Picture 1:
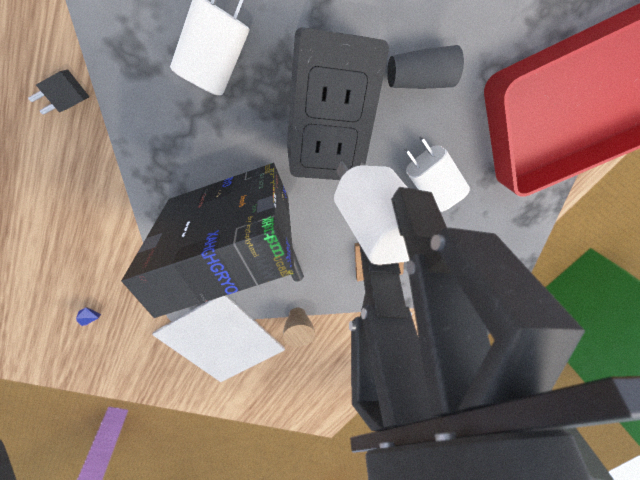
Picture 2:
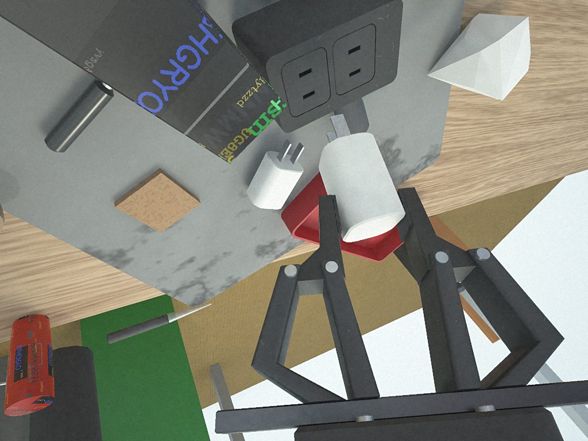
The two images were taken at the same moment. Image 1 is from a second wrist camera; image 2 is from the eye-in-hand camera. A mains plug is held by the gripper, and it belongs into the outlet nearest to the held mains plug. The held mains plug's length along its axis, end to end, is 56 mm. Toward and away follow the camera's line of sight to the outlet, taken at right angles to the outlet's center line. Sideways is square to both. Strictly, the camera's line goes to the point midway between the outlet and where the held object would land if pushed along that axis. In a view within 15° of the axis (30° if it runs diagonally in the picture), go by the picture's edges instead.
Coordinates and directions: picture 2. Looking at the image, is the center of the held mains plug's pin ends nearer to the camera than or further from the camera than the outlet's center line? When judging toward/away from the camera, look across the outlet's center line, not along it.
Further
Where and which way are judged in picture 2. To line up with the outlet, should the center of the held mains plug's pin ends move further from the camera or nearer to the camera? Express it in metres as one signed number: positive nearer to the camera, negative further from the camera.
0.0062
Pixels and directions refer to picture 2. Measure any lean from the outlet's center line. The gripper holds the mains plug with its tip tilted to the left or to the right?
The tip is tilted to the right.
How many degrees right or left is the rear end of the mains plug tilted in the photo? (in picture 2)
19° left.
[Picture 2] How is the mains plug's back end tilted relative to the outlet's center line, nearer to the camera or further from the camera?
Further
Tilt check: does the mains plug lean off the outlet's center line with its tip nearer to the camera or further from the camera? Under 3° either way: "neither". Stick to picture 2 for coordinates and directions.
Nearer
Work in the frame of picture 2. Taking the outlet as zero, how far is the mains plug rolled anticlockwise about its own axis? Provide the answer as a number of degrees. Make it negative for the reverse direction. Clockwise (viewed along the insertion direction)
-7
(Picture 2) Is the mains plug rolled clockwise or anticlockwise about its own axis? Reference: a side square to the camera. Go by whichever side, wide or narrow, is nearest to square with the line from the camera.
Clockwise
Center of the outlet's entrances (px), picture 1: (328, 148)
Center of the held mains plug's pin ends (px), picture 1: (349, 166)
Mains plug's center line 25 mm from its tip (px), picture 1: (371, 197)
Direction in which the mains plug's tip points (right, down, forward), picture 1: [-0.36, -0.71, 0.61]
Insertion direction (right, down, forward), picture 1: [-0.12, -0.55, 0.83]
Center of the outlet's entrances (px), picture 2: (307, 84)
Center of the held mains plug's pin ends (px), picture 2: (334, 123)
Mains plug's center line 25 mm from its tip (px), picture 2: (350, 167)
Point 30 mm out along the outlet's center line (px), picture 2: (337, 114)
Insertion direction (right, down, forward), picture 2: [-0.44, -0.70, 0.56]
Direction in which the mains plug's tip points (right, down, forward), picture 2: [-0.26, -0.91, 0.32]
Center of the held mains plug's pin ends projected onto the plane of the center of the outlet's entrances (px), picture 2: (308, 97)
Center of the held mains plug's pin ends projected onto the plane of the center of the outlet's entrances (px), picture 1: (341, 150)
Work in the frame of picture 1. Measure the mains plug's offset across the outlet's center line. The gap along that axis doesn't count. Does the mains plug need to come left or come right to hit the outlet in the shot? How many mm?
Left, 5.8 mm
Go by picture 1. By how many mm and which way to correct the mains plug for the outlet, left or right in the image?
5.8 mm left
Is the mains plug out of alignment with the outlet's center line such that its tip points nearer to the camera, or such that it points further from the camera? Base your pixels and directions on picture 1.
Nearer
